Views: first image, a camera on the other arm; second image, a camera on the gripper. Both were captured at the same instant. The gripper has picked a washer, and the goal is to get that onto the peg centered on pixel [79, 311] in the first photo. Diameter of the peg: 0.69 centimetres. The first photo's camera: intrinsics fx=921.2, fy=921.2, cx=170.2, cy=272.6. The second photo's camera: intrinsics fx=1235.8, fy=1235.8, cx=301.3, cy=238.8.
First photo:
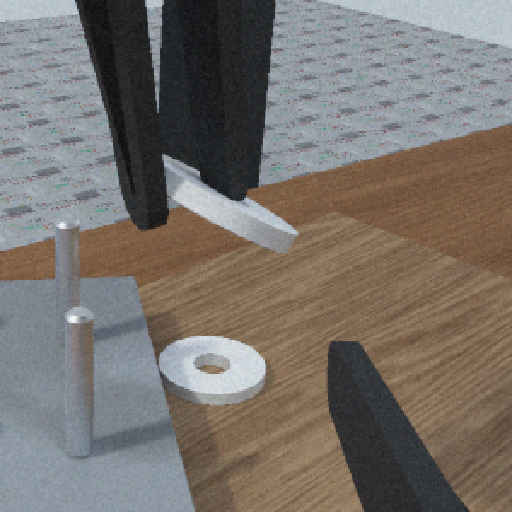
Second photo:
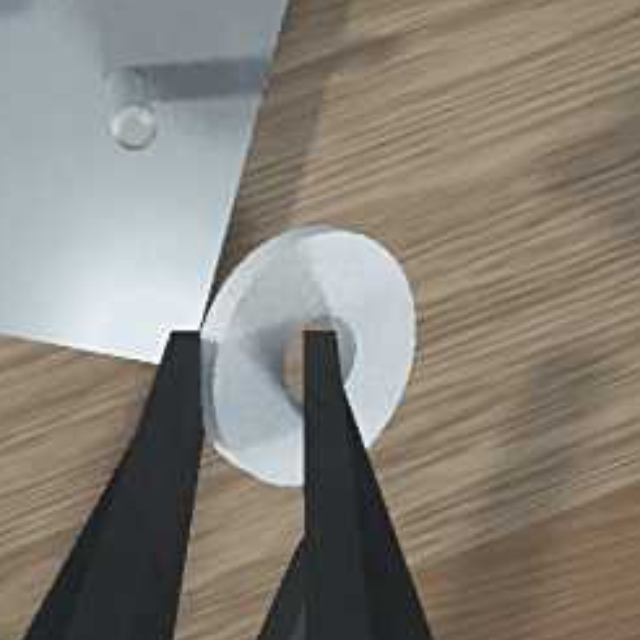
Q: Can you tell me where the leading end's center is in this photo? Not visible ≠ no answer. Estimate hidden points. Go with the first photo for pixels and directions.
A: x=211, y=210
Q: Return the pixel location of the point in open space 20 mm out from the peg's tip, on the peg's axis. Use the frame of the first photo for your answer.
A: x=79, y=232
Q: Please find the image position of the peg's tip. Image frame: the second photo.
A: x=135, y=130
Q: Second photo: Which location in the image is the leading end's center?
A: x=299, y=350
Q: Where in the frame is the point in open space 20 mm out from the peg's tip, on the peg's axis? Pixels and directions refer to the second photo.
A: x=141, y=160
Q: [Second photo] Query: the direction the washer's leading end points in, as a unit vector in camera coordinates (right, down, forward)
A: [-0.63, -0.21, 0.75]
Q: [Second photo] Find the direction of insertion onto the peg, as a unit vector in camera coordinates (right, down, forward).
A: [-0.17, -0.29, 0.94]
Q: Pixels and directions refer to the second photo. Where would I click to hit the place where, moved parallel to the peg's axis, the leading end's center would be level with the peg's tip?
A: x=264, y=275
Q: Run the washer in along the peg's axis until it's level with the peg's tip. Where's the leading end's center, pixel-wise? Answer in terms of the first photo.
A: x=202, y=347
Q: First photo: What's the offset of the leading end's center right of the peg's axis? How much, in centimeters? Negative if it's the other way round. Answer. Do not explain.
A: 2.77
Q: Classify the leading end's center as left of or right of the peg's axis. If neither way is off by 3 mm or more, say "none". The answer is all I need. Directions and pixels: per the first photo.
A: Right
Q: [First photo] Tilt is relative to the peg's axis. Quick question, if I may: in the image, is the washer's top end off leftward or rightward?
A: It is off 26.0° rightward.
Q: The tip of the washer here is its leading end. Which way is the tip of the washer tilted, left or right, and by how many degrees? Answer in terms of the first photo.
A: Left, 26.0 degrees
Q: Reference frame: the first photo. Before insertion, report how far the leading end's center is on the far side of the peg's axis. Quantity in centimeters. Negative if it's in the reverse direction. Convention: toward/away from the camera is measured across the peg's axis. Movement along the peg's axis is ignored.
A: -1.44
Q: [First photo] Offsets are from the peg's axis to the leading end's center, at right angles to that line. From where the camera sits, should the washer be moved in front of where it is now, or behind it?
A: behind
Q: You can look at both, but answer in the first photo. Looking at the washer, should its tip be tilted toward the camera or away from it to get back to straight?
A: away
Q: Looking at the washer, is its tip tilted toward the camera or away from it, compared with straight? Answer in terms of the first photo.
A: toward
